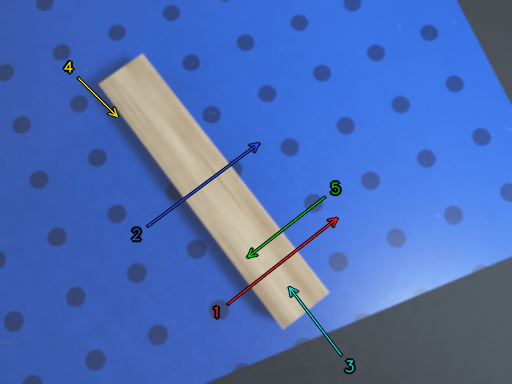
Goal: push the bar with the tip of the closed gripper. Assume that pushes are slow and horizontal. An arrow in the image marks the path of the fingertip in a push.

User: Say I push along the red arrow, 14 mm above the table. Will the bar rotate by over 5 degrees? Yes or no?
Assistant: Yes
